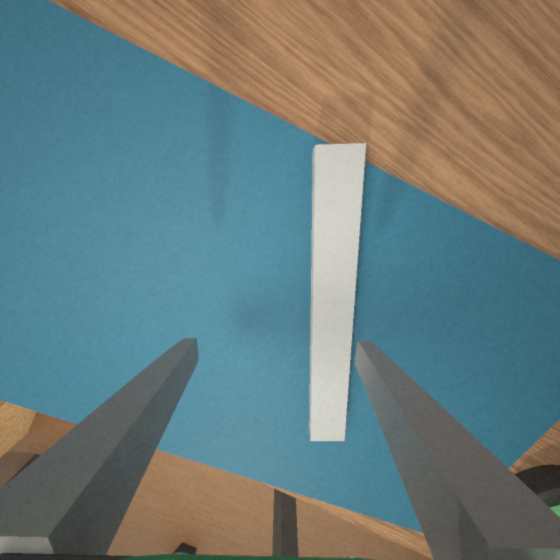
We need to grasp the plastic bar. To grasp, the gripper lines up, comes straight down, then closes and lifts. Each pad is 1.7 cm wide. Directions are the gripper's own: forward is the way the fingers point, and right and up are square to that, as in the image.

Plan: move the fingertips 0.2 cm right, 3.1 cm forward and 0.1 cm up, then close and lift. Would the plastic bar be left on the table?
Yes.

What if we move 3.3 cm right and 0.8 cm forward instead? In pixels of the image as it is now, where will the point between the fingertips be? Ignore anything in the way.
(327, 344)

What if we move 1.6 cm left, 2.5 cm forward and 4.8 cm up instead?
(254, 265)
